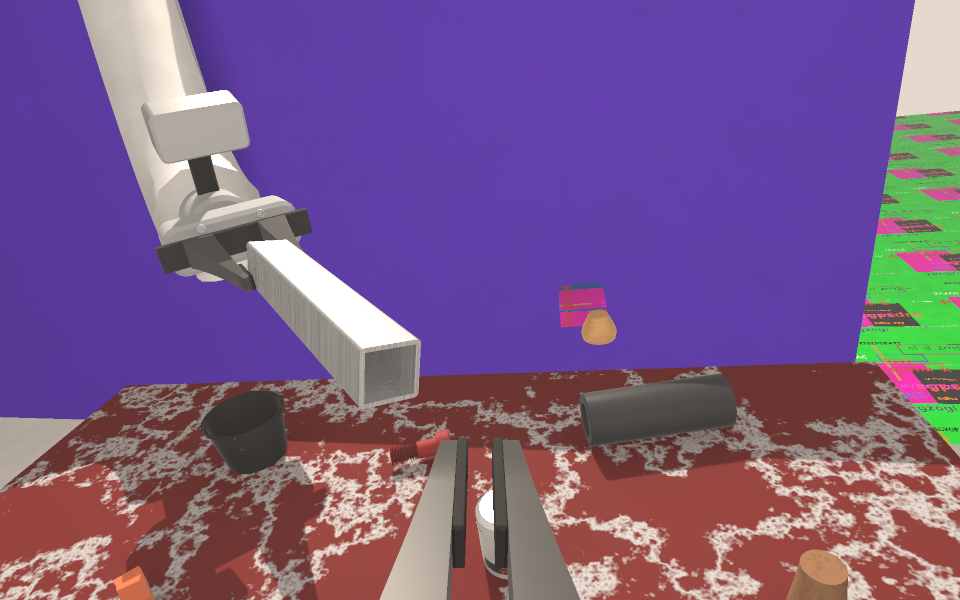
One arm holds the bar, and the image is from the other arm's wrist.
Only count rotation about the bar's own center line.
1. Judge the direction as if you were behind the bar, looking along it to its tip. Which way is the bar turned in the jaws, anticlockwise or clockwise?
anticlockwise

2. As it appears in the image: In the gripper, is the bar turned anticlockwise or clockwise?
clockwise

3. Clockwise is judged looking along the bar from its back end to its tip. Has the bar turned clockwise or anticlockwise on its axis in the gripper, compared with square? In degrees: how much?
13° anticlockwise
